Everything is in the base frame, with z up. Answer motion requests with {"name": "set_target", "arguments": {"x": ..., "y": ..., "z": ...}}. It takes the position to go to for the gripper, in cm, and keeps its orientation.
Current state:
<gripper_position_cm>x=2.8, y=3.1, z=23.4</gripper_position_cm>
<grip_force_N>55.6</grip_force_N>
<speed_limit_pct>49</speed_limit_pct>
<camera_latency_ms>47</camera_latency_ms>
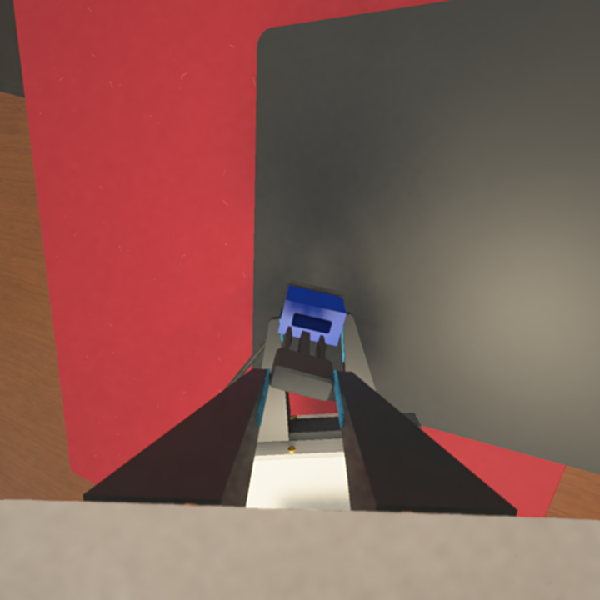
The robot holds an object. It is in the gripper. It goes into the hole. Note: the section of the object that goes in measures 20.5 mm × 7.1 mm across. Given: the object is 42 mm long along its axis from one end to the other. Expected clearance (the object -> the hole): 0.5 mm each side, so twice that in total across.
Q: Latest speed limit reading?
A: 49%
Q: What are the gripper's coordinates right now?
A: x=2.8, y=3.1, z=23.4
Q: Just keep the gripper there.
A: {"name": "set_target", "arguments": {"x": 2.8, "y": 3.1, "z": 23.4}}
